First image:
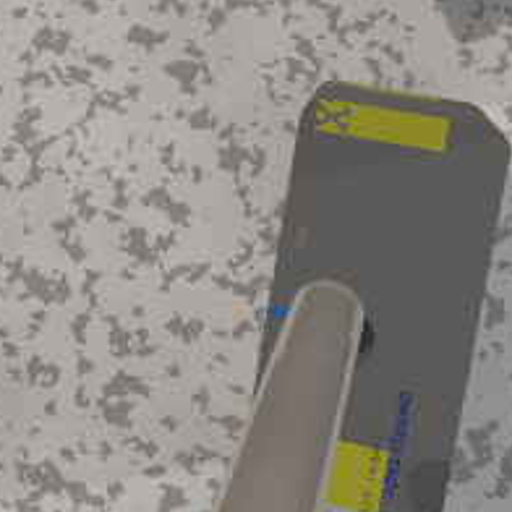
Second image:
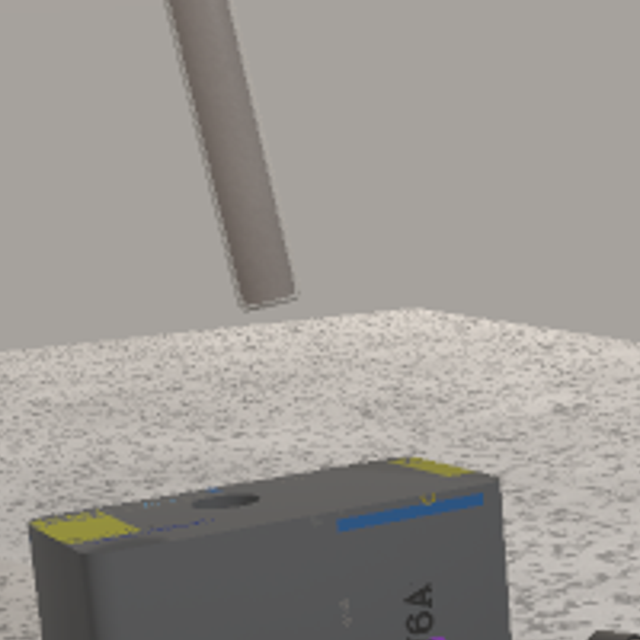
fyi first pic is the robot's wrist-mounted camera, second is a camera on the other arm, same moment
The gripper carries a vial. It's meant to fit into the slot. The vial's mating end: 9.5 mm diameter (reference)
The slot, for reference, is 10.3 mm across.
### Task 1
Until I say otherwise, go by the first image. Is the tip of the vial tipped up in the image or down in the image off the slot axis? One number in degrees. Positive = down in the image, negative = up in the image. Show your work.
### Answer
Tip at [328, 311]
30 mm back along its center line: [296, 416]
If it were straight, that would be at [316, 385]
The difference has a component of 33.2 px down in the image
At about 9.14 px/mm, that's 33.2 / 9.14 = 3.6 mm
Its tail end leans asin(3.6 / 30) = 7° that way, so its tip points up in the image
Final answer: -7

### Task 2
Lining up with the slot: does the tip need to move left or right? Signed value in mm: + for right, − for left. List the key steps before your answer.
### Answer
Tip at [328, 311], slot at [341, 338]
Gap along the axis ≈ 27.3 mm
Pushed straight in, it lands at [335, 264]
Its miss has a component of 7.5 px left
Scale that way ≈ 6.56 px/mm
Offset = 7.5 / 6.56 = 1.1 mm
Final answer: +1.1

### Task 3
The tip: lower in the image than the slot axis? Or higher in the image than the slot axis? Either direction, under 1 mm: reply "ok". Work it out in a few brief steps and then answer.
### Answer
Tip at [328, 311], slot at [341, 338]
Gap along the axis ≈ 27.3 mm
Pushed straight in, it lands at [335, 264]
Its miss has a component of 73.6 px up in the image
Scale that way ≈ 6.32 px/mm
Offset = 73.6 / 6.32 = 11.6 mm
Final answer: higher

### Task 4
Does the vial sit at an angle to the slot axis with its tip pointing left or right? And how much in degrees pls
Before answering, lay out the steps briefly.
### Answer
Tip at [328, 311]
30 mm back along its center line: [296, 416]
If it were straight, that would be at [316, 385]
The difference has a component of 20.1 px left
At about 9.5 px/mm, that's 20.1 / 9.5 = 2.1 mm
Its tail end leans asin(2.1 / 30) = 4° that way, so its tip points right
Final answer: 4° right
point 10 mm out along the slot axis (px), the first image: [339, 358]
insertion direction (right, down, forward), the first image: [0.23, -0.07, 0.97]
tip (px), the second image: [271, 304]
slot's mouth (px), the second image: [225, 501]
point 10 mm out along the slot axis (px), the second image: [218, 433]
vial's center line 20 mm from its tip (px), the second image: [238, 169]
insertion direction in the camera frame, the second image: [0.08, 0.98, 0.19]
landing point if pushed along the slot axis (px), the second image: [288, 486]

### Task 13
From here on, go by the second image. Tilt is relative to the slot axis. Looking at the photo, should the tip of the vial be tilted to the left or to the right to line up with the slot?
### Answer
To the left.

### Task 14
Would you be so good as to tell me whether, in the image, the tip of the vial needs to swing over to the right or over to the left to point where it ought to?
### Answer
It needs to swing 8° over to the left.
